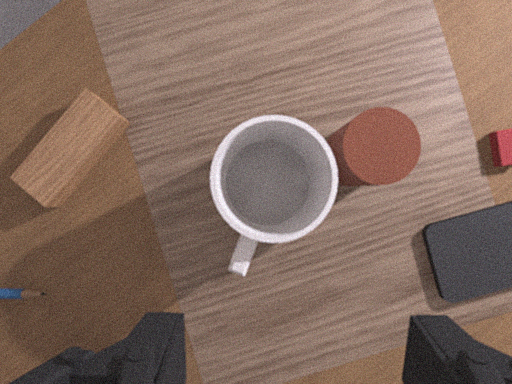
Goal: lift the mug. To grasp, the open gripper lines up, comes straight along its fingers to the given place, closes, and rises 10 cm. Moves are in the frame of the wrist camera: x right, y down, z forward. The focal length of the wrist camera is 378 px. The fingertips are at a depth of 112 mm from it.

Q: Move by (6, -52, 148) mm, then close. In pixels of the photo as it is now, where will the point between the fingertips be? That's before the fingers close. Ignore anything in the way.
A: (282, 183)

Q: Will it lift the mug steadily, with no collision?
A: No.

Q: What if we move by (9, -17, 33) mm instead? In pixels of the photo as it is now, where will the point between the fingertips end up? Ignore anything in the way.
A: (309, 266)

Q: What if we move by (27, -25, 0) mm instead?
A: (387, 260)

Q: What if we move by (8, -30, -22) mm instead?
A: (337, 257)

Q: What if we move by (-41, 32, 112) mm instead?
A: (206, 322)

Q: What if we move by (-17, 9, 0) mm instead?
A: (238, 375)
